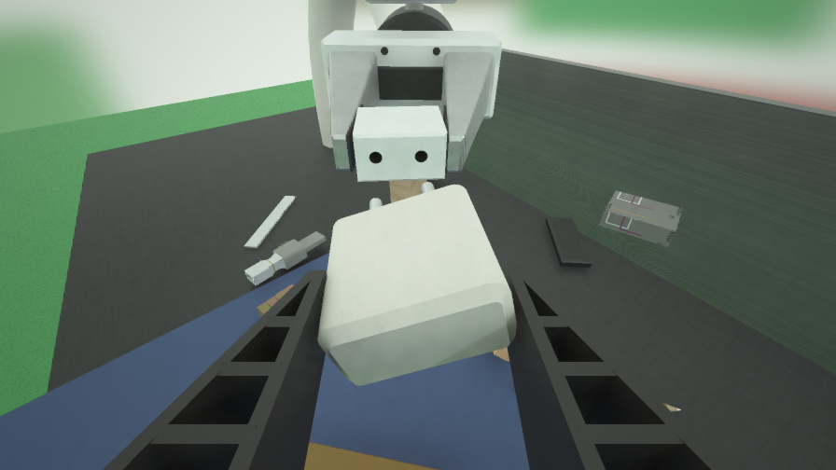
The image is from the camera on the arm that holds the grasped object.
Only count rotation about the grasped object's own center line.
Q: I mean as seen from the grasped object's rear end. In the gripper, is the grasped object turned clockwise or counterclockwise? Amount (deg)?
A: 16.1° counterclockwise
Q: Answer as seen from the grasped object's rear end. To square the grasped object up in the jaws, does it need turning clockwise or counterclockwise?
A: Clockwise
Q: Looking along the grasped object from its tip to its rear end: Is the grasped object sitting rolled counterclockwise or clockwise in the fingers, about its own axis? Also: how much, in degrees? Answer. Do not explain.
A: 16.1° clockwise
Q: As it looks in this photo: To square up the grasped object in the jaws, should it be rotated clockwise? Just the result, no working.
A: Yes
